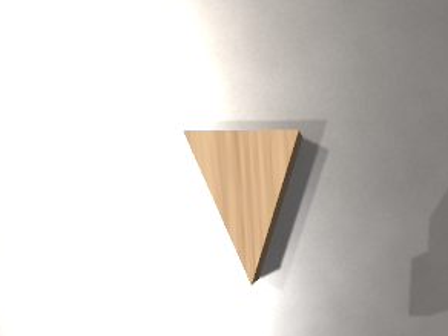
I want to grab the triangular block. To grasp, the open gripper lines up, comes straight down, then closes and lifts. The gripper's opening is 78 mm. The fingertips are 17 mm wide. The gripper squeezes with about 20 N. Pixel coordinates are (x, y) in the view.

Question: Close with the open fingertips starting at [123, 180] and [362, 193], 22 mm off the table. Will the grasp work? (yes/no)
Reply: no
